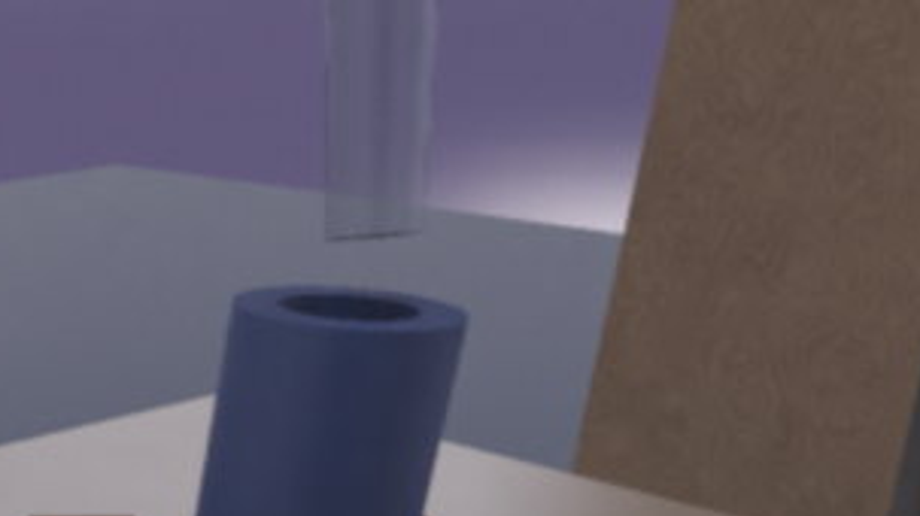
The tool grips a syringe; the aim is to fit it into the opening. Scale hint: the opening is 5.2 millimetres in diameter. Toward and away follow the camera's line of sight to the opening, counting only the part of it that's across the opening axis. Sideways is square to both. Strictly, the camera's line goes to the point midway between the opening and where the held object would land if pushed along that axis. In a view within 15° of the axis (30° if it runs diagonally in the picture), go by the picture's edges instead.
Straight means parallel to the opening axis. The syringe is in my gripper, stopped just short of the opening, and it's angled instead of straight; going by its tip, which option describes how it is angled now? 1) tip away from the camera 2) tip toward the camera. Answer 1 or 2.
2
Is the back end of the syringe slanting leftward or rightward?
It slants leftward.
